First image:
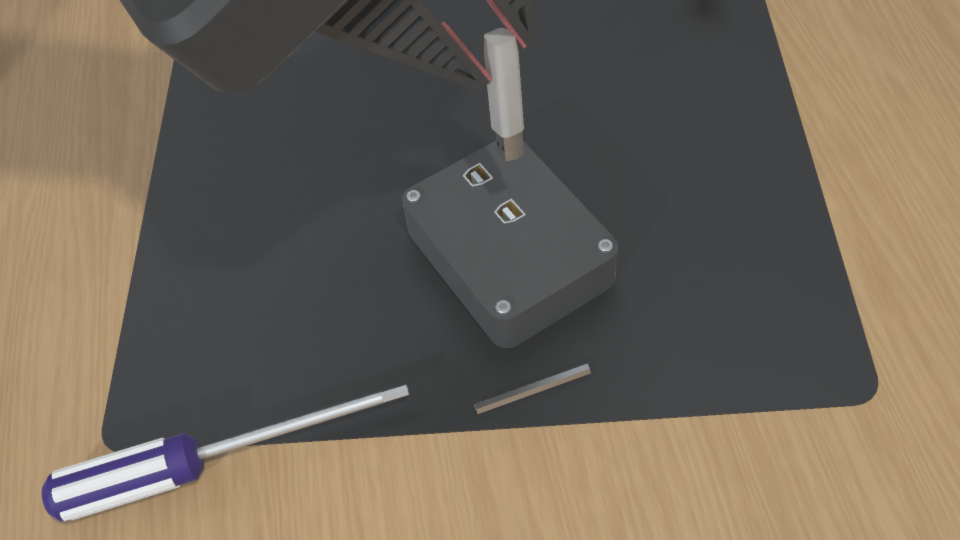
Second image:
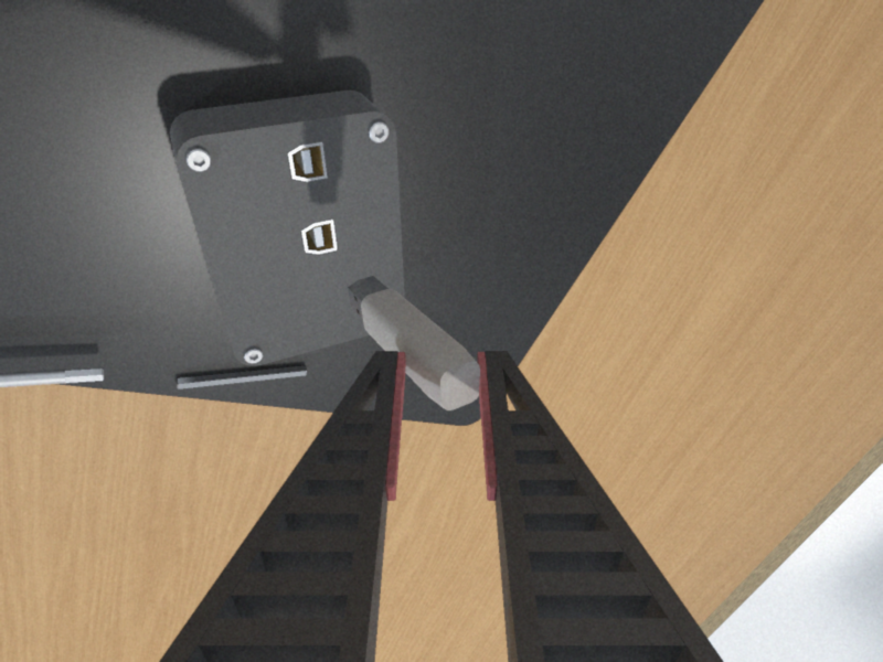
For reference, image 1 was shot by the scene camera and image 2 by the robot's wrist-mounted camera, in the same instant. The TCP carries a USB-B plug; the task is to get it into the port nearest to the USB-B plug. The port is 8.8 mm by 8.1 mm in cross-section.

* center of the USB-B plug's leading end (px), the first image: x=509, y=154
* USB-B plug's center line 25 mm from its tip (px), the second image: x=403, y=332
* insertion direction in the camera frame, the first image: [0.07, 0.56, 0.83]
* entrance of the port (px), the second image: x=319, y=238
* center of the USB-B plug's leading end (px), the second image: x=361, y=293
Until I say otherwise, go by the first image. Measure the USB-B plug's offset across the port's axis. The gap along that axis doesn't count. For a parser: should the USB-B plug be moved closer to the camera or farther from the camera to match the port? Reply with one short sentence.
It should be moved closer to the camera.
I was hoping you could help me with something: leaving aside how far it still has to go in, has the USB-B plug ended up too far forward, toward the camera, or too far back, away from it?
back
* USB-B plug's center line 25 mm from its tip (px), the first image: x=505, y=99
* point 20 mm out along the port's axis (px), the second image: x=338, y=271
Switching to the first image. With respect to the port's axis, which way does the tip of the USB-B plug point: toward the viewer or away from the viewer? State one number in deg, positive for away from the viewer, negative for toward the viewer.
-11
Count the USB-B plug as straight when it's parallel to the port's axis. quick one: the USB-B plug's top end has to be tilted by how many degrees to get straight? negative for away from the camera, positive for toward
+11°
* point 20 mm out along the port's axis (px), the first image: x=506, y=180
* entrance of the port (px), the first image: x=508, y=212
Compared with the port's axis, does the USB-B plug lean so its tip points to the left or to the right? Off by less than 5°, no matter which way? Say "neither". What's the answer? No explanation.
neither
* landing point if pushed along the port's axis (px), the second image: x=327, y=235
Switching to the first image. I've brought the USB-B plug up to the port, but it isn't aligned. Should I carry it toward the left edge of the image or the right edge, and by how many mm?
The left edge, 2.1 mm
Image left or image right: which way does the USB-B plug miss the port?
Image right
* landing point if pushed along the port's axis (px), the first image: x=513, y=208
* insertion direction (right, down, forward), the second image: [-0.41, -0.57, 0.71]
